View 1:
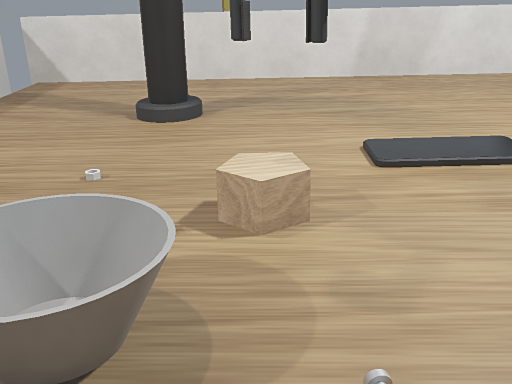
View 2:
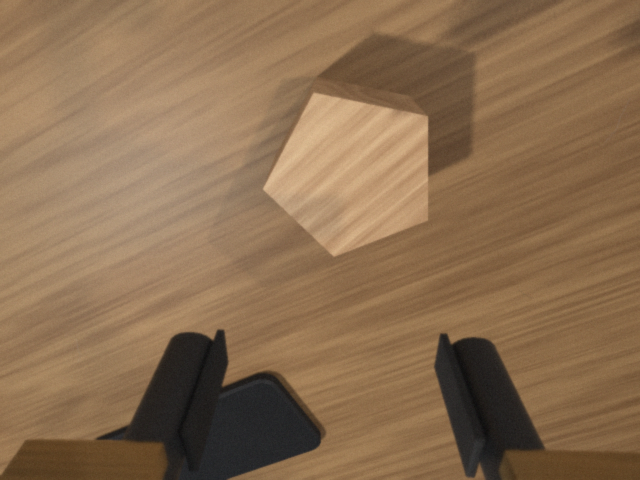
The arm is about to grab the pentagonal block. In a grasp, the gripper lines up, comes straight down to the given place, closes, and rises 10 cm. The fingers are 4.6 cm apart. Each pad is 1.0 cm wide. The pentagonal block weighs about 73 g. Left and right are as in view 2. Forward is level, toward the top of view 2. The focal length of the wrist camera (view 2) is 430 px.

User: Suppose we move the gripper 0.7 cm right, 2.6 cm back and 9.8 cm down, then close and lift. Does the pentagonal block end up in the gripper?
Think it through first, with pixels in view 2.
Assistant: Open fingertips: (293, 239) and (396, 240)
Their height above the table: 2.9 cm
Way in: clear.
The fingers overlap it by 1.1 cm from their tips.
They only catch its edge, so the first finger pushes it aside.
Answer: No

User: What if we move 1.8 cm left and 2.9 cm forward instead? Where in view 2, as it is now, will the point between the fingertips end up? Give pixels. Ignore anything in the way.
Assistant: (237, 231)

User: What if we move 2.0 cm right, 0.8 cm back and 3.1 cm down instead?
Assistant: (398, 294)

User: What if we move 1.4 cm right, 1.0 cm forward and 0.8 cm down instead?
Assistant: (394, 290)

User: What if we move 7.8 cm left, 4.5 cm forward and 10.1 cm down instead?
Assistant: (126, 68)
